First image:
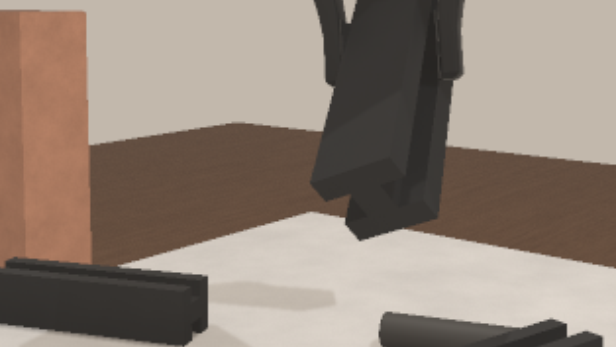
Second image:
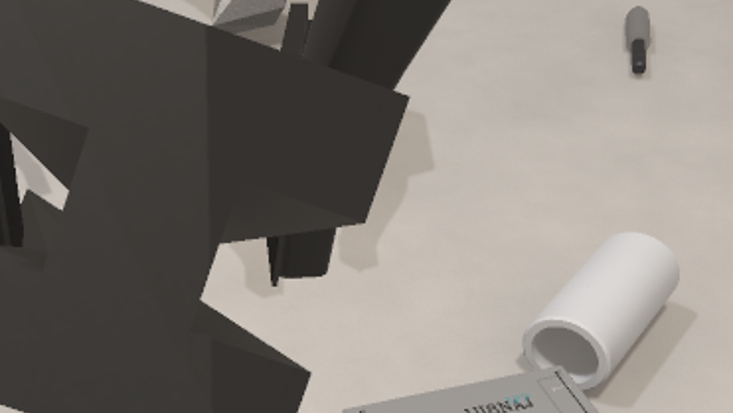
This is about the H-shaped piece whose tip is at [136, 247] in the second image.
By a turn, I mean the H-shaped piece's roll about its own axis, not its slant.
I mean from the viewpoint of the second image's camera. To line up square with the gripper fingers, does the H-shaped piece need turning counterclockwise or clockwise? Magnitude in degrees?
19 degrees counterclockwise
